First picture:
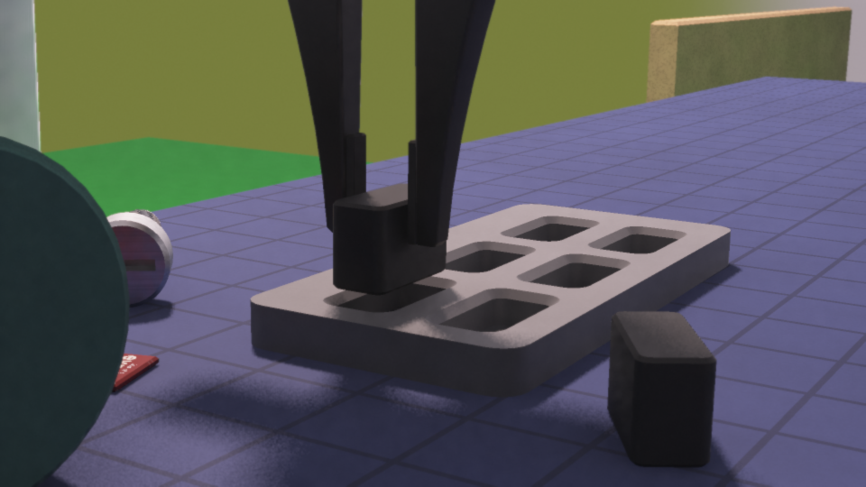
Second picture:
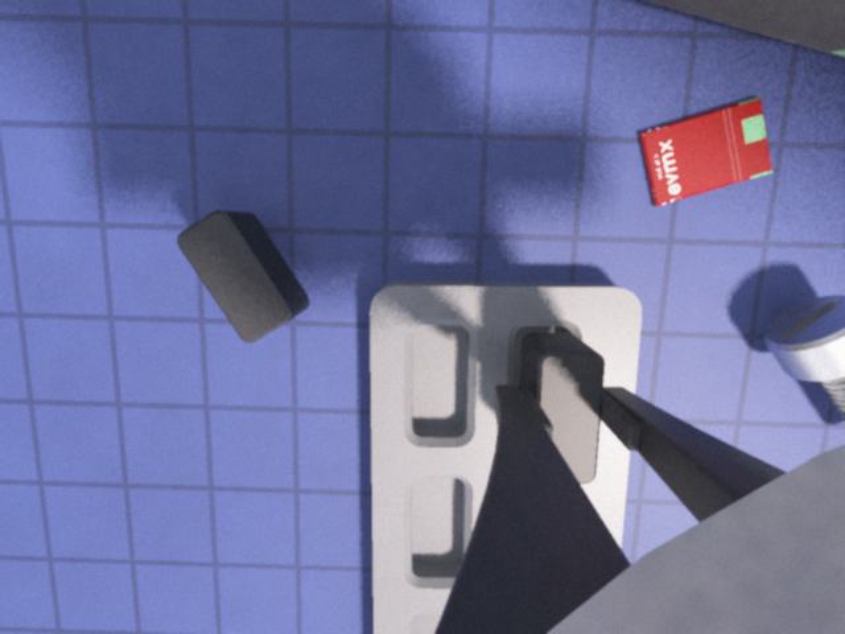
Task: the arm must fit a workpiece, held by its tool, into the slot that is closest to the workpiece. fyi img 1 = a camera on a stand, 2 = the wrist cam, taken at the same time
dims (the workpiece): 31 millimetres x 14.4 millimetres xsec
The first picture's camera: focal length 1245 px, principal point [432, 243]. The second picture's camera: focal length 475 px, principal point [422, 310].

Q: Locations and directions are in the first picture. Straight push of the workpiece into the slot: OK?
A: Yes. It's lined up and straight, so push it straight in.
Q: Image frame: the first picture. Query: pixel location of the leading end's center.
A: [391, 278]
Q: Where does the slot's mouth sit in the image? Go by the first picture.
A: [391, 291]
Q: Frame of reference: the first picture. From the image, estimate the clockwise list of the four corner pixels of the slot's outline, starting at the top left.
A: [326, 301], [400, 273], [453, 281], [382, 311]
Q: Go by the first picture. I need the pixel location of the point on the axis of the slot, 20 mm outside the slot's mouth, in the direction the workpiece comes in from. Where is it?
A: [392, 208]
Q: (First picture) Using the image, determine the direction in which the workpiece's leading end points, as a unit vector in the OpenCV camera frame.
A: [-0.02, 0.98, 0.22]
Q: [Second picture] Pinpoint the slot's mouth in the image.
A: [542, 386]
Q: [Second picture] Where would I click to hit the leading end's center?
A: [546, 389]
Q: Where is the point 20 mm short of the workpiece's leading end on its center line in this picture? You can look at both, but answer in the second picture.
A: [568, 420]
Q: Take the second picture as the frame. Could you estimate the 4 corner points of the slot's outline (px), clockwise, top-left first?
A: [516, 327], [575, 328], [567, 442], [511, 441]
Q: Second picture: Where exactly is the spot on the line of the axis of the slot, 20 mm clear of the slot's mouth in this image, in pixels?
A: [563, 415]
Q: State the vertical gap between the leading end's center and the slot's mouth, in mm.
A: 3.0 mm
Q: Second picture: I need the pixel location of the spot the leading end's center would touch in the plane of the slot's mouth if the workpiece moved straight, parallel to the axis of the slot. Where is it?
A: [543, 385]
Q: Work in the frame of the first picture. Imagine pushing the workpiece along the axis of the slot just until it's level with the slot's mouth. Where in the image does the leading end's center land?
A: [391, 291]
